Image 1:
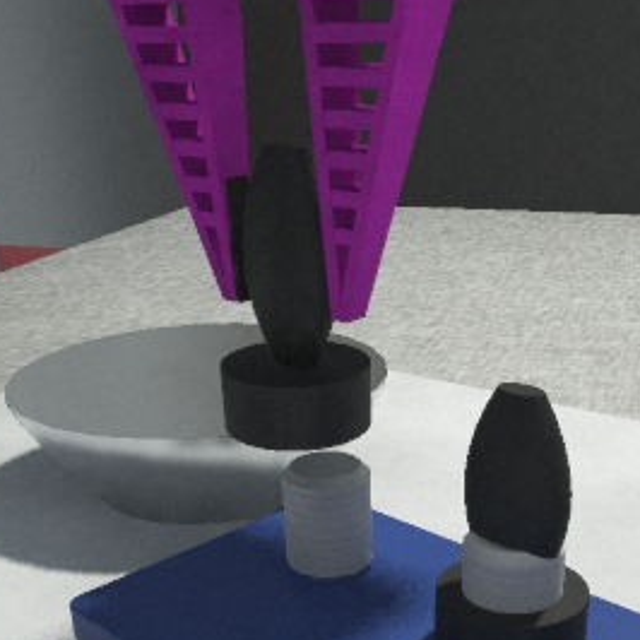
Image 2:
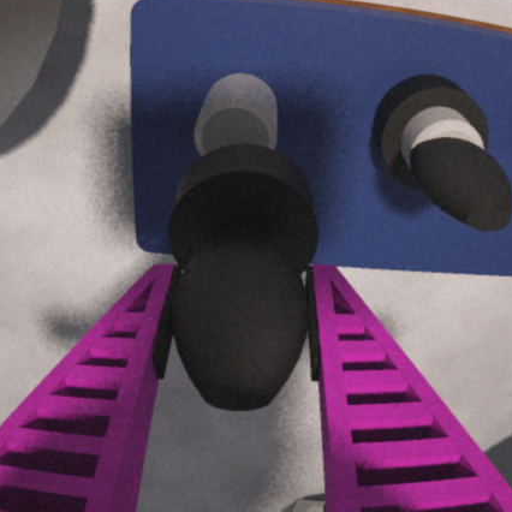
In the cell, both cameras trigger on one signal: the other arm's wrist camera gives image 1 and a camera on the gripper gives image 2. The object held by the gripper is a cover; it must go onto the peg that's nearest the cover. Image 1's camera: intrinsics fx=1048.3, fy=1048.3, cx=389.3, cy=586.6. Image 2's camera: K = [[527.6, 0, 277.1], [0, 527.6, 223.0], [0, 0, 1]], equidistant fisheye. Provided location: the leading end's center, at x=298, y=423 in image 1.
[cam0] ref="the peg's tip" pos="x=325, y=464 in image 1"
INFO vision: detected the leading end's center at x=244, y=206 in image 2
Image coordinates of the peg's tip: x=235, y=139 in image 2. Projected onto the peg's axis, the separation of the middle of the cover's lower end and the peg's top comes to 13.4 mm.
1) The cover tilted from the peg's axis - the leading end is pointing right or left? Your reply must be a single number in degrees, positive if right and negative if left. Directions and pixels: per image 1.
-1
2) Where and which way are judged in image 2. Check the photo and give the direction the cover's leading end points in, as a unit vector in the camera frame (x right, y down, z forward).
[-0.03, -0.53, 0.85]
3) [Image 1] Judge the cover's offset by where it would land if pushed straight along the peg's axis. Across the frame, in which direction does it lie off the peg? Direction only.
left
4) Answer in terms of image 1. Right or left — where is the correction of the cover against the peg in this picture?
Right
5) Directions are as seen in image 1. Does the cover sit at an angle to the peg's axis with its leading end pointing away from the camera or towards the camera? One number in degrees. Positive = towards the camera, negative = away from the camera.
-1
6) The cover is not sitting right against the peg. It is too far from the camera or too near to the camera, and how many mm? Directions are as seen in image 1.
Too near to the camera, by 10 mm.
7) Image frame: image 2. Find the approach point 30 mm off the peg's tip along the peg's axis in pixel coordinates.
x=224, y=200
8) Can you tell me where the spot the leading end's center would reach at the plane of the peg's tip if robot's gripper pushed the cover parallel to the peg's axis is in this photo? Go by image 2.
x=247, y=179
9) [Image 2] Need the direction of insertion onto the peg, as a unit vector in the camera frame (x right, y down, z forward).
[-0.01, -0.52, 0.85]
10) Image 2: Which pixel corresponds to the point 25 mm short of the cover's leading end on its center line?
x=241, y=273
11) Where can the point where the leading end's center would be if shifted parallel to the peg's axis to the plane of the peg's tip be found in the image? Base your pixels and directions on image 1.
x=302, y=481
